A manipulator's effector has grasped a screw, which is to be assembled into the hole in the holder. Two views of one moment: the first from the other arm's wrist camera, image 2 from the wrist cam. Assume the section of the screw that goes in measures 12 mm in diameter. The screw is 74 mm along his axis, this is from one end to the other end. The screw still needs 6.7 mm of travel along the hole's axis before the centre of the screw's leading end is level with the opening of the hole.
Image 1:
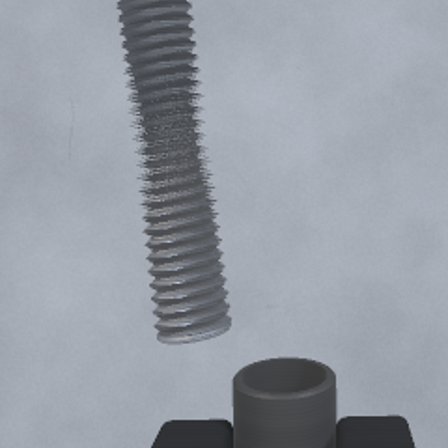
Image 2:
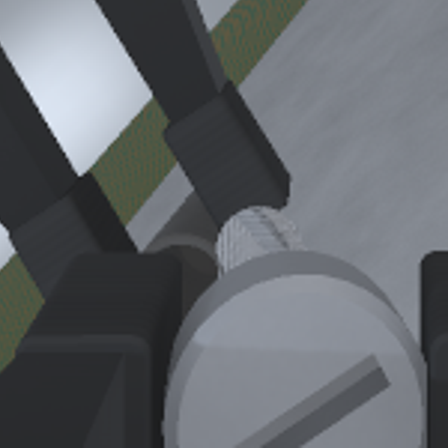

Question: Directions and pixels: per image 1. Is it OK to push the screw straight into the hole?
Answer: No. Swing the screw's tail end 6 deg to the right and 4 deg toward the viewer, pivoting on its tip. Shift the screw 13.7 mm to the right and 1.7 mm toward the viewer. Then push it straight in.
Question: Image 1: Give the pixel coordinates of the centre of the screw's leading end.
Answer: (194, 333)
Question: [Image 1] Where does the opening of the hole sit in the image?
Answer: (284, 375)
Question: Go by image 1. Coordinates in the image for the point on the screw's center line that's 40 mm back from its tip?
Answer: (163, 76)
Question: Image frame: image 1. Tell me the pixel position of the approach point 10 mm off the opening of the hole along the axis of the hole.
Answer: (283, 310)
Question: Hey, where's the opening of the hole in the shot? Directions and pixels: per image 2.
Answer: (180, 293)
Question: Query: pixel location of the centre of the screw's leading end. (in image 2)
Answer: (258, 249)
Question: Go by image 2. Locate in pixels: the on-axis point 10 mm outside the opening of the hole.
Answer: (169, 311)
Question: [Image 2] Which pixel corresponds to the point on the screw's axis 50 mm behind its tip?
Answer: (282, 345)
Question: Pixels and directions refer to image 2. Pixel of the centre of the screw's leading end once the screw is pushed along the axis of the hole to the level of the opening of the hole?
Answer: (262, 239)
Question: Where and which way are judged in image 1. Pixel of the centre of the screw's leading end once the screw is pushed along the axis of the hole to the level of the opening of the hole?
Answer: (195, 376)
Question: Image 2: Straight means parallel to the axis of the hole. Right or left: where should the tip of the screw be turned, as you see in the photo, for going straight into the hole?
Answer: right
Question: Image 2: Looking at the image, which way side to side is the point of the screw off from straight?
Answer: Left
